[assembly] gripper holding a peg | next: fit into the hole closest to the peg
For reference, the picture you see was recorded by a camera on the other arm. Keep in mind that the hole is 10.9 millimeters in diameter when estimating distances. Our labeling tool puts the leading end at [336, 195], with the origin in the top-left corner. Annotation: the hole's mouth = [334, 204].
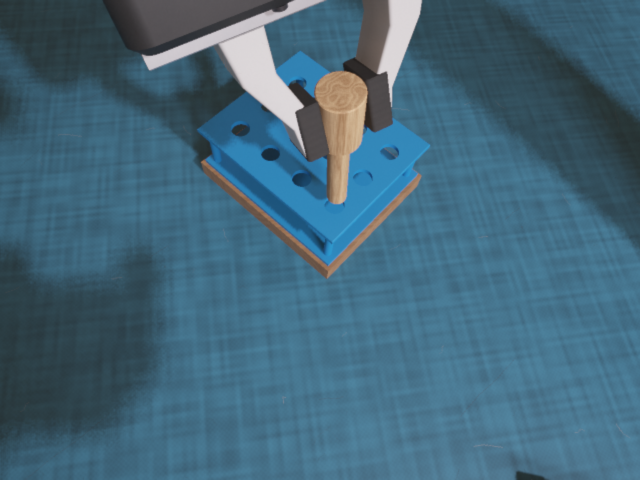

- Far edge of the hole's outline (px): [335, 196]
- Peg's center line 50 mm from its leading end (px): [338, 138]
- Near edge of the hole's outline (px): [332, 213]
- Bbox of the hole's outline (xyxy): [324, 196, 344, 213]
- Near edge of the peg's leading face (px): [335, 204]
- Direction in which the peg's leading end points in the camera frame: [0.01, 0.39, 0.92]
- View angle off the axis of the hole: 29.5 deg
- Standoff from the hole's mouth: 11.7 mm
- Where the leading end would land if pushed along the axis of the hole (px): [334, 206]

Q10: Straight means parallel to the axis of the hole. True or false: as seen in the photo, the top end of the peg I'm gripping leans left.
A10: True

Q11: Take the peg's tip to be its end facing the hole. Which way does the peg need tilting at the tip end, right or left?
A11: Left

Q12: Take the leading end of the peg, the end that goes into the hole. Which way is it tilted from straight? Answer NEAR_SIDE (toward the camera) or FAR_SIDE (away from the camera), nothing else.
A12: FAR_SIDE

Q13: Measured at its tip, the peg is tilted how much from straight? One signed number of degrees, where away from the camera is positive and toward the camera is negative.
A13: +2.8°
